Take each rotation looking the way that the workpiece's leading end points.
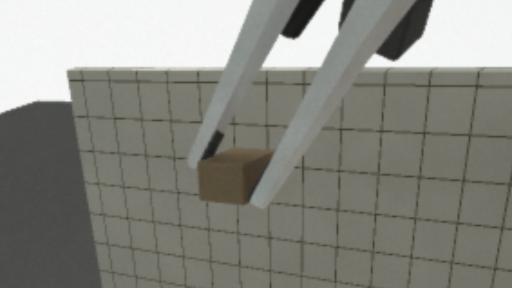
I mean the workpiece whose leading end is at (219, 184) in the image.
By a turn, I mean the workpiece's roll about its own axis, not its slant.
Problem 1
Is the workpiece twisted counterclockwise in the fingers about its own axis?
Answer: No

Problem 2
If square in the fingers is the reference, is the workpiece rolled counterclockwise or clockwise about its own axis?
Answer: Clockwise
